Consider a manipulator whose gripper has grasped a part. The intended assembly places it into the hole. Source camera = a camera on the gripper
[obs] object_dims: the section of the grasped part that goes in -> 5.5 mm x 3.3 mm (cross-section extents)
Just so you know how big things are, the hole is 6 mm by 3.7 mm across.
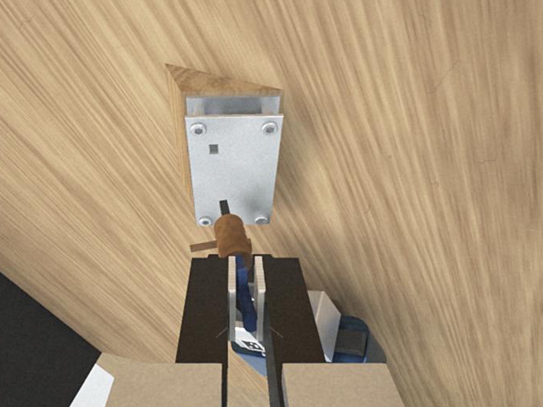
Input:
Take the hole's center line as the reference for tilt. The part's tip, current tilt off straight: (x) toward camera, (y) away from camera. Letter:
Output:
y
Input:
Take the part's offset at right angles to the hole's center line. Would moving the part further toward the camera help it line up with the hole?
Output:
Yes
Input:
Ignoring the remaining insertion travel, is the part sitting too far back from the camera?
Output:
Yes.
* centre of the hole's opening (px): (213, 149)
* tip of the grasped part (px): (223, 204)
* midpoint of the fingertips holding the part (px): (244, 280)
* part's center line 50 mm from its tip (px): (246, 305)
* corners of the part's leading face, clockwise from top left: (219, 200), (226, 199), (228, 209), (220, 210)
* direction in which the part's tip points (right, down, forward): [-0.16, -0.59, 0.79]
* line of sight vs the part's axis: 40°
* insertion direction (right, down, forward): [-0.03, -0.74, 0.67]
